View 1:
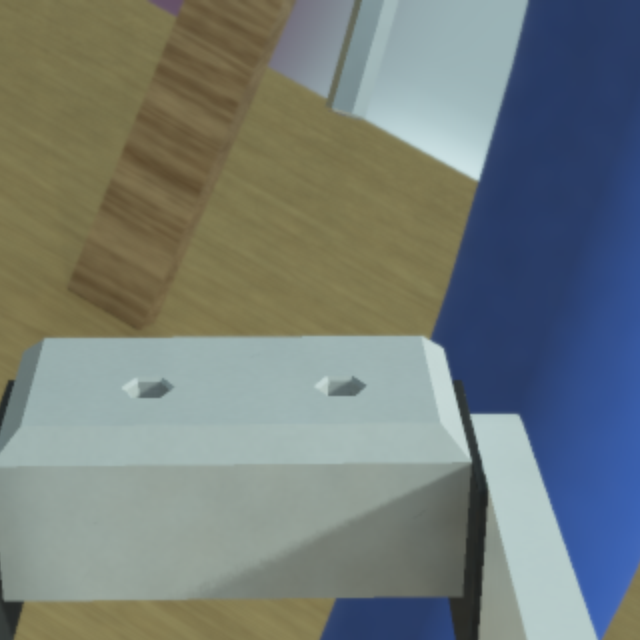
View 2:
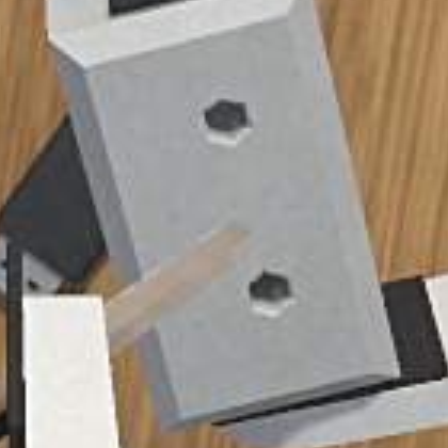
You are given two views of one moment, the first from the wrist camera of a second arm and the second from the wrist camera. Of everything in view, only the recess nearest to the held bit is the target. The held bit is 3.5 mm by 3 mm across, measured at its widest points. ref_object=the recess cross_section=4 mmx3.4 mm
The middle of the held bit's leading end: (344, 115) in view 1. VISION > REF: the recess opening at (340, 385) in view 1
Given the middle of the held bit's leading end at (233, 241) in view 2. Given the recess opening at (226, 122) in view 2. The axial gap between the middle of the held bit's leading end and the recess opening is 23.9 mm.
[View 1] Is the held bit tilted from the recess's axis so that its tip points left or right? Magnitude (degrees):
15 deg left
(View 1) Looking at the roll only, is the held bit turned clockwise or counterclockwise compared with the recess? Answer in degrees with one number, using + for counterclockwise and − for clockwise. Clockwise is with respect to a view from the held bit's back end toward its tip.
-15
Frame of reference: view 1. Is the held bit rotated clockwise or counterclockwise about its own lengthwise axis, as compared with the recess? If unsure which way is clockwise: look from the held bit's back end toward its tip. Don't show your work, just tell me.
clockwise
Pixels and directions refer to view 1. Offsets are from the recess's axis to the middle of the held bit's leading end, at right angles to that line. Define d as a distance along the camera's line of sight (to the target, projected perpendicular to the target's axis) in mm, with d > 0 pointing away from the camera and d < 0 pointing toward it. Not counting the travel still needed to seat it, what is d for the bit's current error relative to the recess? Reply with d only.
1.4
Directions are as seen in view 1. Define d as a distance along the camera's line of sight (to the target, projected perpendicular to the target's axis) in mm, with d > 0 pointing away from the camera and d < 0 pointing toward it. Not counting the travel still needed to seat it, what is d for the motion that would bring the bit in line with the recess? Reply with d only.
-1.4
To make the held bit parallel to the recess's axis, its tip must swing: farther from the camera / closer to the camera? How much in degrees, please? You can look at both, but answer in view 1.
20 deg farther
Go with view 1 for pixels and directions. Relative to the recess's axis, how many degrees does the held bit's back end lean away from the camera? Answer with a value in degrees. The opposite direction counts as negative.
+20
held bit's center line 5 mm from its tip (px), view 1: (361, 54)
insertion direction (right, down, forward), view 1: [0.00, 0.87, 0.49]
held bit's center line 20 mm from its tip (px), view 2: (150, 300)
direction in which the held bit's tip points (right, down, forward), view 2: [0.38, -0.26, 0.89]
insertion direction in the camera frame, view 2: [0.01, -0.46, 0.89]
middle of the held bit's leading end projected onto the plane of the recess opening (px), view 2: (210, 126)
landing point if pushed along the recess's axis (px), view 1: (339, 378)
